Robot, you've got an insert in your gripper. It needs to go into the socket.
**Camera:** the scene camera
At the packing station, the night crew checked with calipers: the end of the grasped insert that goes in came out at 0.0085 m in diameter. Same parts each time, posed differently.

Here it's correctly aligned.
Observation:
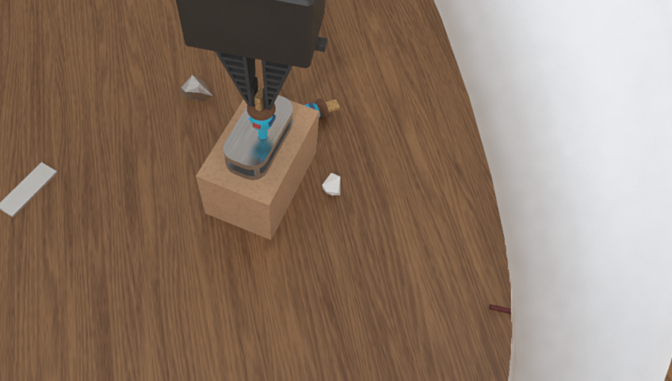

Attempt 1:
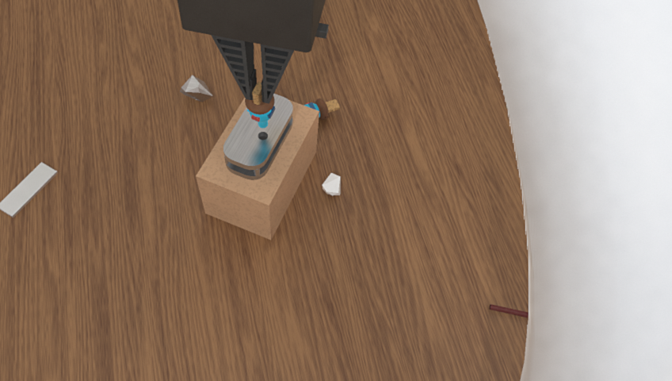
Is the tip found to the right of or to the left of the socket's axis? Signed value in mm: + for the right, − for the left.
1
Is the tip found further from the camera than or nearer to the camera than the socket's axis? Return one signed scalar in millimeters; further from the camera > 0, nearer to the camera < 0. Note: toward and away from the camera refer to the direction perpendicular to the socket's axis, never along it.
3
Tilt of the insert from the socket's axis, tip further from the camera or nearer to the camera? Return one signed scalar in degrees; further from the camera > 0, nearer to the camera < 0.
8
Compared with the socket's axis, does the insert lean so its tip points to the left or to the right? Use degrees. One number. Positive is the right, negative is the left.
2

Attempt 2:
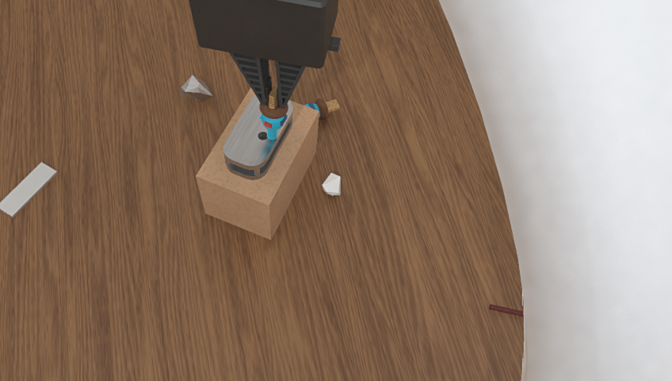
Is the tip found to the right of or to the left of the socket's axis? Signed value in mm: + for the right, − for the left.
8
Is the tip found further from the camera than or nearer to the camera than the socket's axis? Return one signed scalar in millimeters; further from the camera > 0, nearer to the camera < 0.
-2
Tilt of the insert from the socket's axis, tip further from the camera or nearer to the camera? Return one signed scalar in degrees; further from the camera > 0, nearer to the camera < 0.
-3
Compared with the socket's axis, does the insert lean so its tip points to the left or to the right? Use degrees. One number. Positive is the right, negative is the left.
-4

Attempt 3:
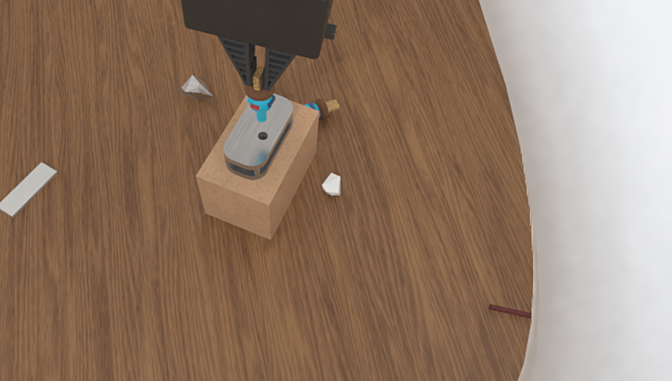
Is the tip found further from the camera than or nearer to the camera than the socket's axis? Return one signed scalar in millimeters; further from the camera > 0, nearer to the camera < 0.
-2
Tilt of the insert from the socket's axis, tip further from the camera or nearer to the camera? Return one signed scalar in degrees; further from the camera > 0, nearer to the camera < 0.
0
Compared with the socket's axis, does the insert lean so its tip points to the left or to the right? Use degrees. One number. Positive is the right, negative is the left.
0

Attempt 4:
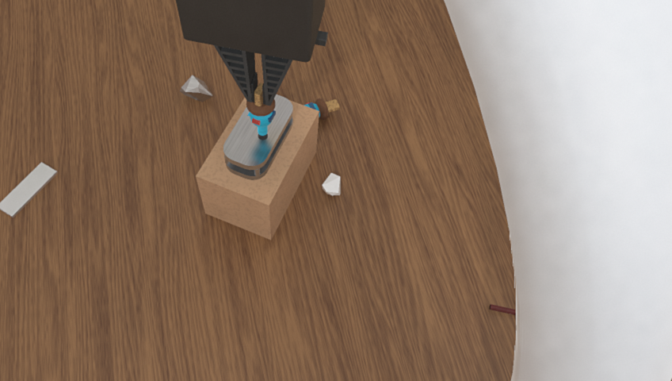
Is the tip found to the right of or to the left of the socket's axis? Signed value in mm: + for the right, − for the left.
0
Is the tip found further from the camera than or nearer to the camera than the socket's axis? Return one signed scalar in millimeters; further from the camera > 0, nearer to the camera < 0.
0
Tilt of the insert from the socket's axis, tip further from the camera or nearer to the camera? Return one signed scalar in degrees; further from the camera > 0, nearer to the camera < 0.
0
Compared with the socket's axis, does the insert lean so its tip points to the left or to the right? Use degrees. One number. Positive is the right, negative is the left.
0

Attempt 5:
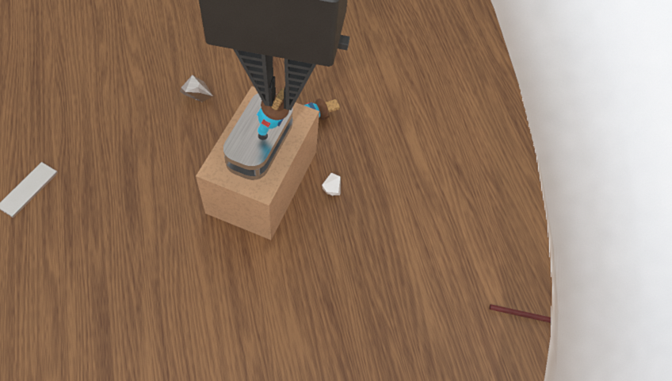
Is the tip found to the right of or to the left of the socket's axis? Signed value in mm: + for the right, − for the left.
0
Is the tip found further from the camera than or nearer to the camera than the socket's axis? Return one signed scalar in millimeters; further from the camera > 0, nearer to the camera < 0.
-2
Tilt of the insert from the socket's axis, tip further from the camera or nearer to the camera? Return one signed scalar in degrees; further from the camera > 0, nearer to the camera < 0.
5
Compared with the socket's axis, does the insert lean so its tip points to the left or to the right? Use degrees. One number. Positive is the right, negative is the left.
-17

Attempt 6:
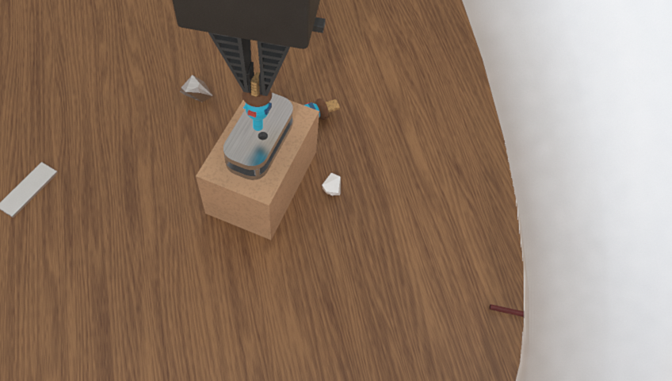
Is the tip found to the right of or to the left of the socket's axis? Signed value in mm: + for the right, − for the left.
-4
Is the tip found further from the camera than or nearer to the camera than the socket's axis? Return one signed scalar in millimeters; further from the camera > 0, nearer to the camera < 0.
-3
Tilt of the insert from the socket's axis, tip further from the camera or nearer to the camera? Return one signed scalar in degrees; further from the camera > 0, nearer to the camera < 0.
-5
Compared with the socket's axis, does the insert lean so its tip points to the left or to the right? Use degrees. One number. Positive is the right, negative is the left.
-2

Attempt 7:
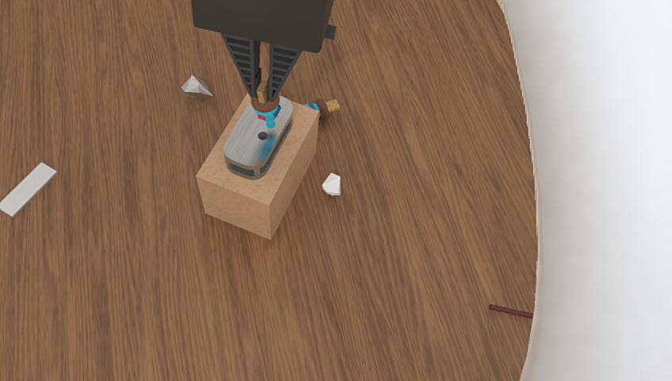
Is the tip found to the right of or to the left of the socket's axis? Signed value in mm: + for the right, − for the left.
7
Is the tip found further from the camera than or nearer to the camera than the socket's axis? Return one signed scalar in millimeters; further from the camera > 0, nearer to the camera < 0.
6
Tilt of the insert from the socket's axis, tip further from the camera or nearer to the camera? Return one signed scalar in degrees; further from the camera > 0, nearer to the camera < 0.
5
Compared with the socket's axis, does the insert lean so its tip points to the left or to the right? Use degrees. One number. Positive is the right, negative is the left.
5
